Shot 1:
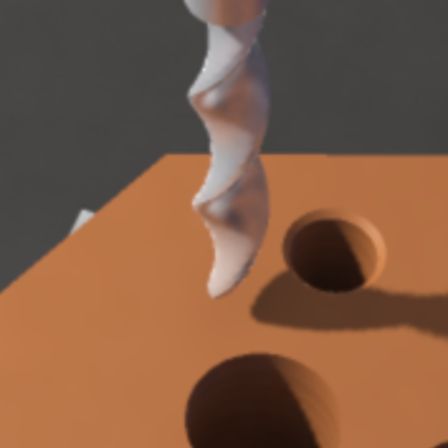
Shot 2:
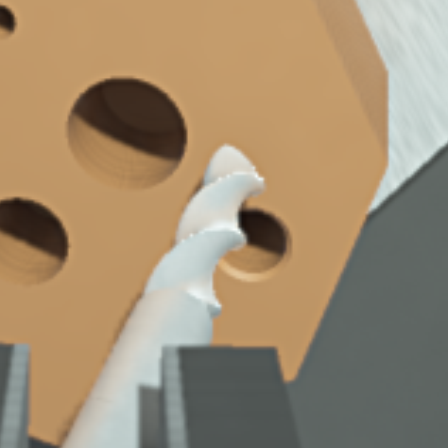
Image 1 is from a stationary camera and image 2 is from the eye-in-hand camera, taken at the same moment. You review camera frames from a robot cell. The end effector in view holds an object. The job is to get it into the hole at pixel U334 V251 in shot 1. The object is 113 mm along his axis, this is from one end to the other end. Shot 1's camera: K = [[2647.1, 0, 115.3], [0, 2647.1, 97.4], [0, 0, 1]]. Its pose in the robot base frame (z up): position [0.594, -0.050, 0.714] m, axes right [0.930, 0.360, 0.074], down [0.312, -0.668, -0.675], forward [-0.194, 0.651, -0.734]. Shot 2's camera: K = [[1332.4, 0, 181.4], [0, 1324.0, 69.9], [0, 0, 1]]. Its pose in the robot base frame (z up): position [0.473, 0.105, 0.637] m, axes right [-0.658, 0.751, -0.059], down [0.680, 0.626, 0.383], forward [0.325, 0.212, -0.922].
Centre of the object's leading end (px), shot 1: (231, 269)
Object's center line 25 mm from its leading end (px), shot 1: (230, 169)
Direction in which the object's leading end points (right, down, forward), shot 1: [0.04, 0.55, 0.83]
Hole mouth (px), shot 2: (251, 244)
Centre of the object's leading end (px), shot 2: (239, 170)
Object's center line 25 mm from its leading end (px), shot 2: (217, 220)
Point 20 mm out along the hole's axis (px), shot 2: (238, 299)
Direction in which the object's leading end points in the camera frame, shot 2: [0.17, -0.22, 0.96]
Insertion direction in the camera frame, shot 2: [0.14, -0.31, 0.94]
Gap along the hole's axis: 5.8 mm
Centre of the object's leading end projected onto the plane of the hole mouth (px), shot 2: (243, 157)
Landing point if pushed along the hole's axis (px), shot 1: (228, 293)
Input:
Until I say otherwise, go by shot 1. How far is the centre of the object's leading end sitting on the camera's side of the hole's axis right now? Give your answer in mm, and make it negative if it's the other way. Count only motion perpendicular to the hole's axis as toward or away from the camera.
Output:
9.2
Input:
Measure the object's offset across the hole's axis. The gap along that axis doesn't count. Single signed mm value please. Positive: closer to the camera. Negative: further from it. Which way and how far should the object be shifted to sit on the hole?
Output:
-9.2
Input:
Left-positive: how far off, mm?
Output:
13.1 mm
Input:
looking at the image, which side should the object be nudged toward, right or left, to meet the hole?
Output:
right
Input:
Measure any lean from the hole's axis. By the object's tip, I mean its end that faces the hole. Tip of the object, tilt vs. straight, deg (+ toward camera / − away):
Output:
-4°
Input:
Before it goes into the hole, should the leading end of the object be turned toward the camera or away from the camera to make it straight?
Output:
toward
